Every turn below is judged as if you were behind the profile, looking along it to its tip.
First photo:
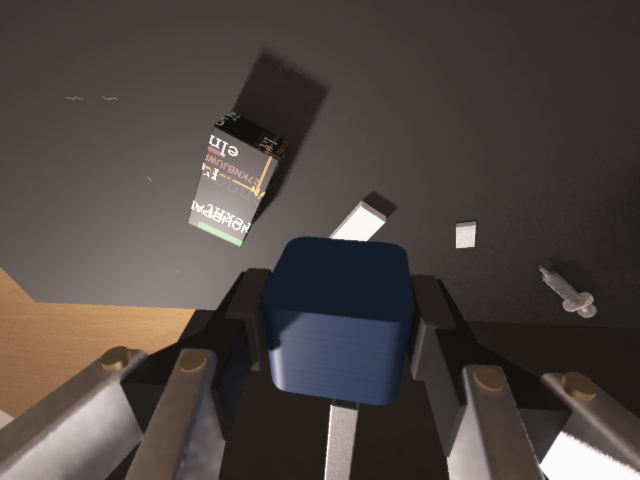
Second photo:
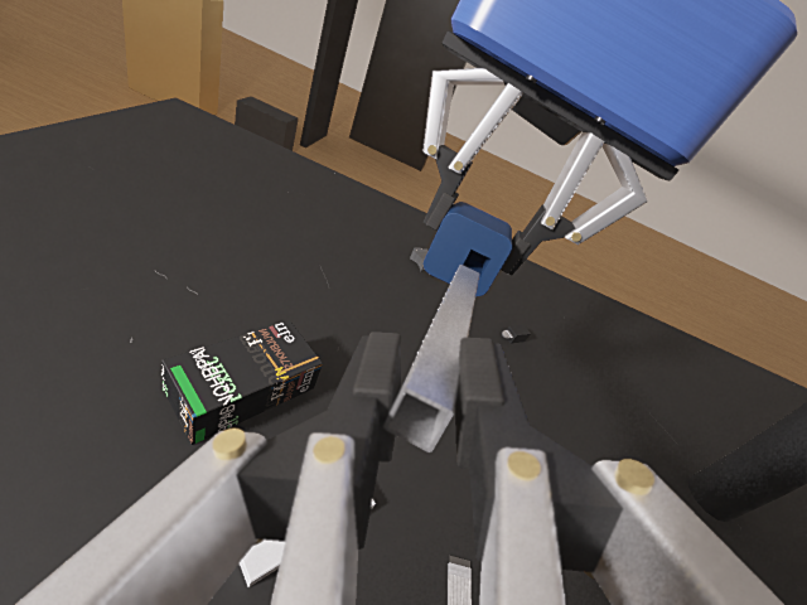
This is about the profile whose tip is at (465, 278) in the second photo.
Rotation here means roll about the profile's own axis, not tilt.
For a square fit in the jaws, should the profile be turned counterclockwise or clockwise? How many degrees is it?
Counterclockwise, 22.0 deg
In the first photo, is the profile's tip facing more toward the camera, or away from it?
Toward
